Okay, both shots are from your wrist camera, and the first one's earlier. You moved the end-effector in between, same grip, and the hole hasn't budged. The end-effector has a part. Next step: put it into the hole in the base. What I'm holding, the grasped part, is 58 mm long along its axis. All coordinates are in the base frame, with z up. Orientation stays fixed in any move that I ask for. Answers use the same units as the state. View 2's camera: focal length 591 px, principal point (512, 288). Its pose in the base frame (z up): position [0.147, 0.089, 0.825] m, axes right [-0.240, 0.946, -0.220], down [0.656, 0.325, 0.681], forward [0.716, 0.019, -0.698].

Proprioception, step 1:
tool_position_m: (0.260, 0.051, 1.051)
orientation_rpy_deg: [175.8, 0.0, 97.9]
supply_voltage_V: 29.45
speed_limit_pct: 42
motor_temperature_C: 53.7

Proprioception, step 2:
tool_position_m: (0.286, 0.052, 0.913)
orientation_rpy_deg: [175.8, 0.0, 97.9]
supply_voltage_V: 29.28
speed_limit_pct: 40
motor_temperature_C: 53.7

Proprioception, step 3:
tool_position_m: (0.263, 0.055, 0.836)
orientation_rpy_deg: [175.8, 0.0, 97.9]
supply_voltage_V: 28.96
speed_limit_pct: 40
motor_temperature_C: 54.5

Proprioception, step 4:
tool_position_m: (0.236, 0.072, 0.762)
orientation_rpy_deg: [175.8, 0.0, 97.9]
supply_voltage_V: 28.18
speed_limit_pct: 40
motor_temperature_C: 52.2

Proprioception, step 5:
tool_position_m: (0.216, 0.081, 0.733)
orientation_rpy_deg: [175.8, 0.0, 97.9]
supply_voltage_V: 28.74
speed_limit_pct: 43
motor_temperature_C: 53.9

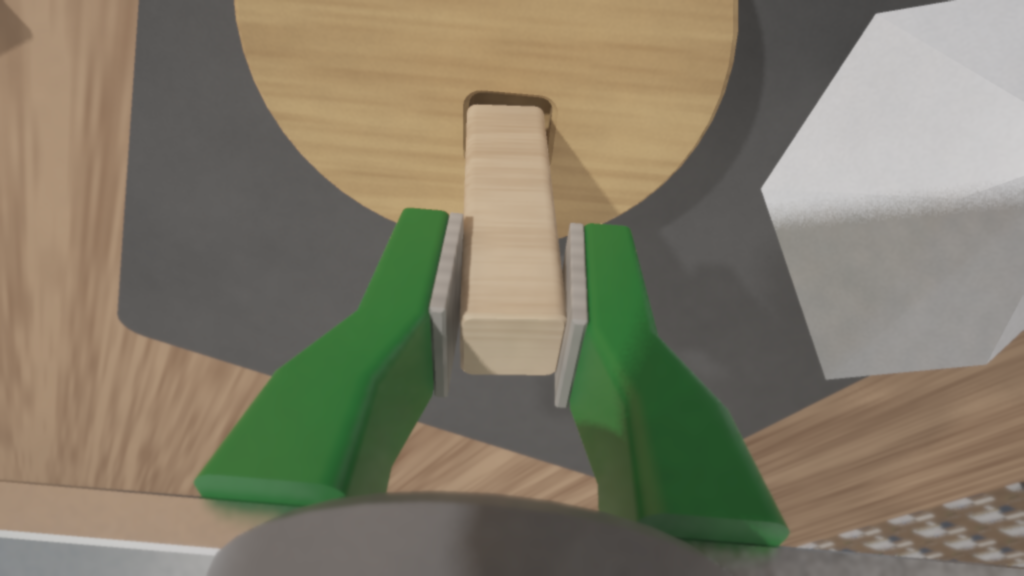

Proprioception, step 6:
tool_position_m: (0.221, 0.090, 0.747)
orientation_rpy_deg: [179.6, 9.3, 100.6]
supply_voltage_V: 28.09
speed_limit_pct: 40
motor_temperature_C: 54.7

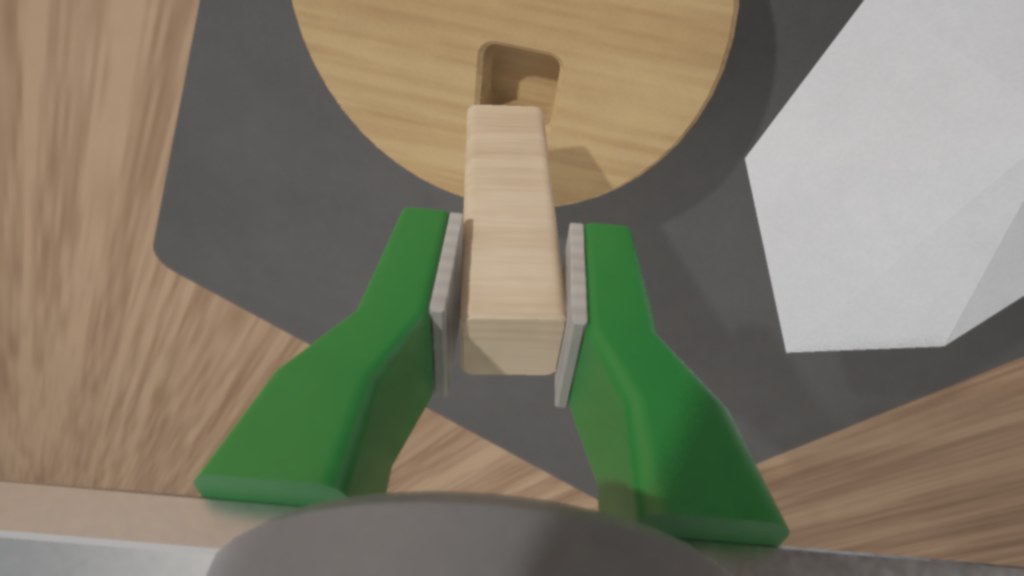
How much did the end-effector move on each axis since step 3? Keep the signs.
(-0.042, 0.035, -0.089)
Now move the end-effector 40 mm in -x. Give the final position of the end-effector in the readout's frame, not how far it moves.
(0.181, 0.090, 0.747)
